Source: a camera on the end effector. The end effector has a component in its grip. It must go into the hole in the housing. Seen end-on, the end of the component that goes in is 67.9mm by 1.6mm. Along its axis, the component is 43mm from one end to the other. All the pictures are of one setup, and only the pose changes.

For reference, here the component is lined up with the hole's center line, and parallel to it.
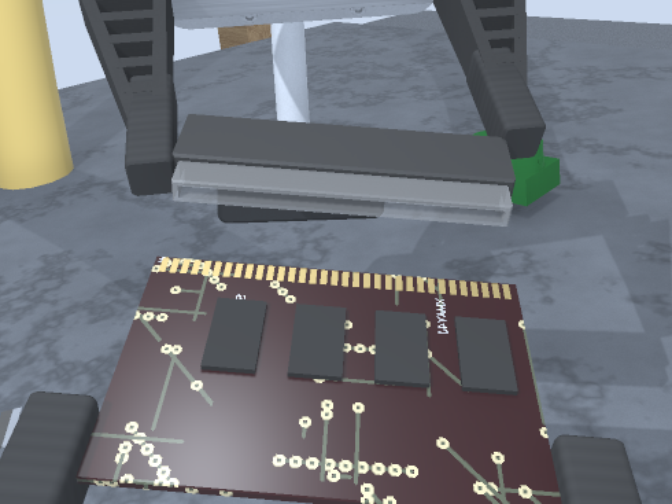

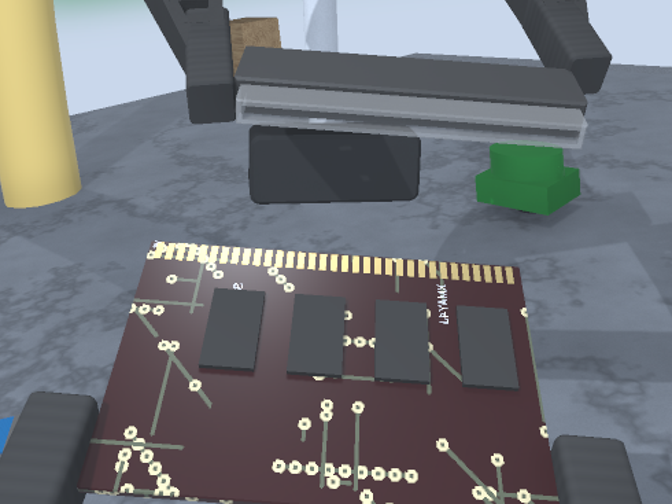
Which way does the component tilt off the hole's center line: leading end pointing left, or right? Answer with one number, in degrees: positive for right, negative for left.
0
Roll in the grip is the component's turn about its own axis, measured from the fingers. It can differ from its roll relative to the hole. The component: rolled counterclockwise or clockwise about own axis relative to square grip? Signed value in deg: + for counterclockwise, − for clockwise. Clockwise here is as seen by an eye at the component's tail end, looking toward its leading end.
0
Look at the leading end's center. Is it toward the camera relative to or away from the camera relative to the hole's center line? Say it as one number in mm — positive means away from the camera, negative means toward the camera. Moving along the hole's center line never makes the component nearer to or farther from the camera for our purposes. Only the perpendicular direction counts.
13
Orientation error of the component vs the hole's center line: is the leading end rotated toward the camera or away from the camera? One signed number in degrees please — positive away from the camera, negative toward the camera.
-12
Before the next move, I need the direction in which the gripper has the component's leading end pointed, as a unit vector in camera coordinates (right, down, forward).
[0.05, -0.64, 0.77]
